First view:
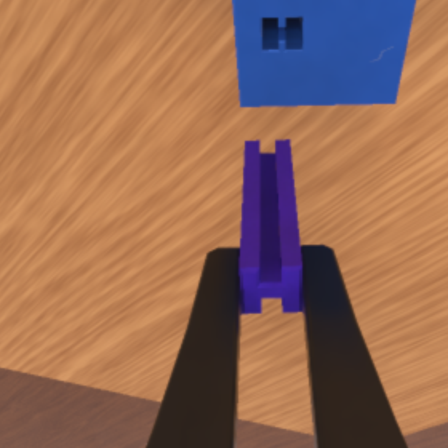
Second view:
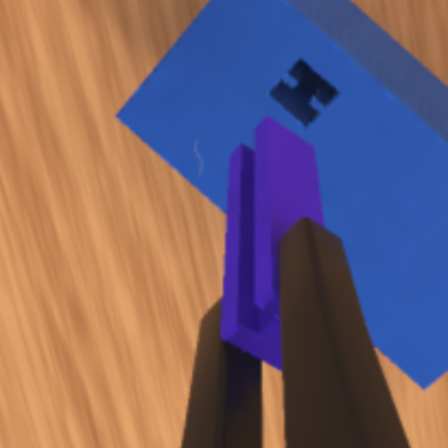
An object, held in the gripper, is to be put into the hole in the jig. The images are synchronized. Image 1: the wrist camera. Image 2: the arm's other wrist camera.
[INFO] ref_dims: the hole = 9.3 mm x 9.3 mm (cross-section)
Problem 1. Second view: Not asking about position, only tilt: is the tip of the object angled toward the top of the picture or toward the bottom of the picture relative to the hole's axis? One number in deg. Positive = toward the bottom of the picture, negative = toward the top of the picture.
-12
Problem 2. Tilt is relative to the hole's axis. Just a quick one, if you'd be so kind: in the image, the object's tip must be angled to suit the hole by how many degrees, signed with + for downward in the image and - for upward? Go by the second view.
+12°
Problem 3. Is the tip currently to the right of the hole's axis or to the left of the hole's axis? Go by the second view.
Right
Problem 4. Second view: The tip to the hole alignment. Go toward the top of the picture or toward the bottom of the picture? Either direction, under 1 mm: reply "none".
Down
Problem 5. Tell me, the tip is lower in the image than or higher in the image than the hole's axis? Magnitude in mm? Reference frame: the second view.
2.5 mm higher
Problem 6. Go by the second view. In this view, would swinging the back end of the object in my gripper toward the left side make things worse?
No
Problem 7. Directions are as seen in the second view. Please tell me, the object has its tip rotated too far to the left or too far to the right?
Too far to the left.
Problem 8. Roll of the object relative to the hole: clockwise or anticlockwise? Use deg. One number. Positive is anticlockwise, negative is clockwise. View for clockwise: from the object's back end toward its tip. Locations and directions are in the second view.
0
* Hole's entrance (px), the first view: (282, 34)
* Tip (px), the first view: (267, 158)
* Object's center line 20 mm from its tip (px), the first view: (269, 226)
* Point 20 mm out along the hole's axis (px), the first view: (285, 95)
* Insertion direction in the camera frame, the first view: [-0.03, -0.72, 0.70]
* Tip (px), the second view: (271, 149)
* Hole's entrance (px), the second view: (303, 93)
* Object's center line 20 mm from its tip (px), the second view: (275, 244)
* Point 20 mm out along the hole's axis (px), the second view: (279, 127)
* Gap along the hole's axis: 36.8 mm
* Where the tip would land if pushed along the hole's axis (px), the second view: (318, 81)
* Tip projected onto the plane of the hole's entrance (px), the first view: (265, 33)
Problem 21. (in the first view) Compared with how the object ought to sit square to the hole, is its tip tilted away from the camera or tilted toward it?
Away from the camera
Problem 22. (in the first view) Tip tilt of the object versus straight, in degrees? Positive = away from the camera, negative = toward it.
+19°
